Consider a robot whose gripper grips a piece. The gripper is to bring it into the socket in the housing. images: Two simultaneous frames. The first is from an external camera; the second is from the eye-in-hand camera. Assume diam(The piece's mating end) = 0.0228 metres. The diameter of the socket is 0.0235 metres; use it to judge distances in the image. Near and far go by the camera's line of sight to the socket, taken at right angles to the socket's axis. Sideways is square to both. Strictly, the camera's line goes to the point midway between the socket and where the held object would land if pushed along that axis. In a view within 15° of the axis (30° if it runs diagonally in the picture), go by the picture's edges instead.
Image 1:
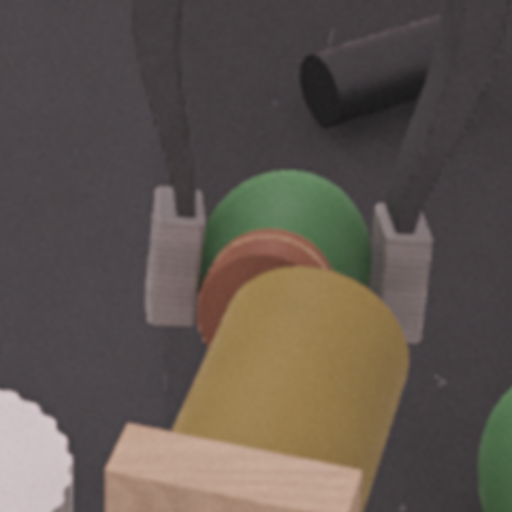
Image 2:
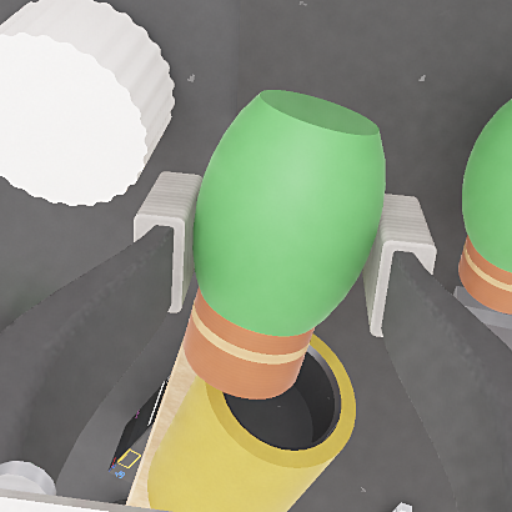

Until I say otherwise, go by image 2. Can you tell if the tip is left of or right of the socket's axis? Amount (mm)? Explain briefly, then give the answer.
Tip at [239, 359], socket at [281, 385]
Gap along the axis ≈ 4.0 mm
Pushed straight in, it lands at [233, 370]
Its miss has a component of 49.7 px left
Scale that way ≈ 5.21 px/mm
Offset = 49.7 / 5.21 = 9.5 mm
Answer: 9.5 mm left
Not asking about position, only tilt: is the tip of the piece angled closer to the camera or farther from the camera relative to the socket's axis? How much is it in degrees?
17° closer
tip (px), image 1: [262, 316]
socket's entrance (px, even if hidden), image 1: [315, 346]
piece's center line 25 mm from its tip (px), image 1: [279, 273]
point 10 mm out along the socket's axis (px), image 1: [329, 310]
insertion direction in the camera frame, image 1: [-0.25, 0.43, -0.87]
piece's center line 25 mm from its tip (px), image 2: [276, 245]
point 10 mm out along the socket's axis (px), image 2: [300, 358]
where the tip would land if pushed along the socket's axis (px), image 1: [256, 330]
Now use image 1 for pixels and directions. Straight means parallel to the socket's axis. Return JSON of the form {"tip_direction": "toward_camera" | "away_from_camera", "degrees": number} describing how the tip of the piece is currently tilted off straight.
{"tip_direction": "toward_camera", "degrees": 21}
